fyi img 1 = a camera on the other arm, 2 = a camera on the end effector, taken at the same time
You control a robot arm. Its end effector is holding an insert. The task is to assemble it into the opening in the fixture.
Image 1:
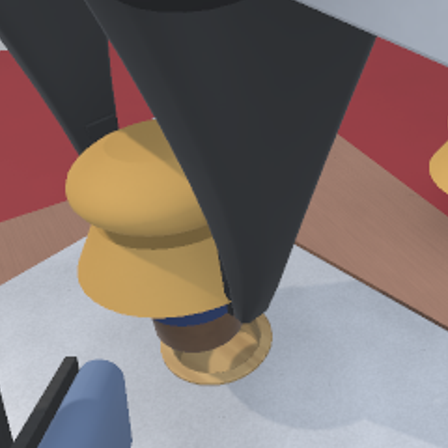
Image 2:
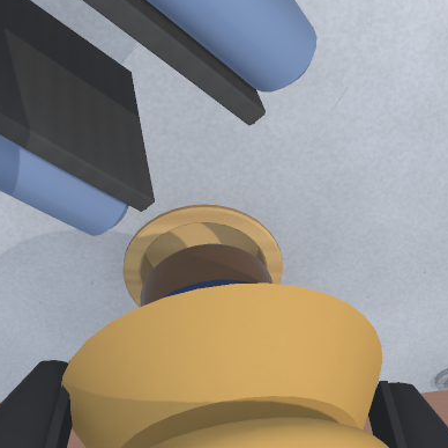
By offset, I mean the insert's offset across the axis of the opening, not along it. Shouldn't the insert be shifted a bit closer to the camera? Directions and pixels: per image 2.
No
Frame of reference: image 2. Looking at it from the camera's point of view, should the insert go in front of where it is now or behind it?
behind
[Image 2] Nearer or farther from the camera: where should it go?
farther
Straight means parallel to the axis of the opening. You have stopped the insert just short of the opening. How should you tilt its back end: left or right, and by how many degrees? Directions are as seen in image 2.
Left, 5°
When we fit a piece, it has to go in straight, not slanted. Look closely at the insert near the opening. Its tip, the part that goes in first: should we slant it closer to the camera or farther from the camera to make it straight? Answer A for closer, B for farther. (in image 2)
B
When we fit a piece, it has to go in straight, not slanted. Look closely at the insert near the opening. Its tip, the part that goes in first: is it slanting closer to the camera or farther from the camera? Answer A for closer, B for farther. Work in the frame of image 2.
A
